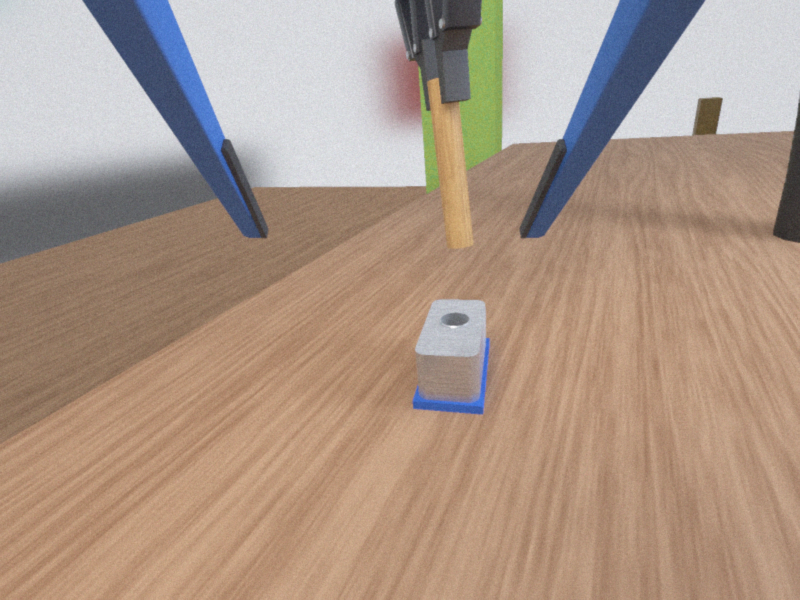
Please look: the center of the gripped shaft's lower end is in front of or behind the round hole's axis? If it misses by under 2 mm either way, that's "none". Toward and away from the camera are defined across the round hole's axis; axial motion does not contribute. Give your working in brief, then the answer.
Bottom at [460, 245], round hole at [454, 319]
Gap along the axis ≈ 45.5 mm
Pushed straight in, it lands at [462, 306]
Its miss has a component of 12.5 px away from the viewer
Scale that way ≈ 0.65 px/mm
Offset = 12.5 / 0.65 = 19.2 mm
=> Behind
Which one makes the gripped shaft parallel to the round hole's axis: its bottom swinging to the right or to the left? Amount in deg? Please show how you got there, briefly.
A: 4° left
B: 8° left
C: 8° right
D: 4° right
Bottom at [460, 245]
50 mm back along its center line: [451, 169]
If it were straight, that would be at [457, 169]
The difference has a component of 5.9 px to the left
At about 1.59 px/mm, that's 5.9 / 1.59 = 3.7 mm
Its top leans asin(3.7 / 50) = 4° that way, so its bottom points to the right
=> A
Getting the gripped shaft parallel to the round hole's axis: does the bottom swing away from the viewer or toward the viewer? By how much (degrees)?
Away, 8°
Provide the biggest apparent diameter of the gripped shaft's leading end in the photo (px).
27 px
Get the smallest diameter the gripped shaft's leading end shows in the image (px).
5 px
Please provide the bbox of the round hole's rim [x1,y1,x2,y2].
[440, 312, 469, 325]
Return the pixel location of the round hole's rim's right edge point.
[469, 318]
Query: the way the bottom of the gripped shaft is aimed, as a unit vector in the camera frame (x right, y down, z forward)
[0.15, 0.95, 0.27]
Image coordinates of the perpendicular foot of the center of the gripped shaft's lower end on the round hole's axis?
[452, 255]
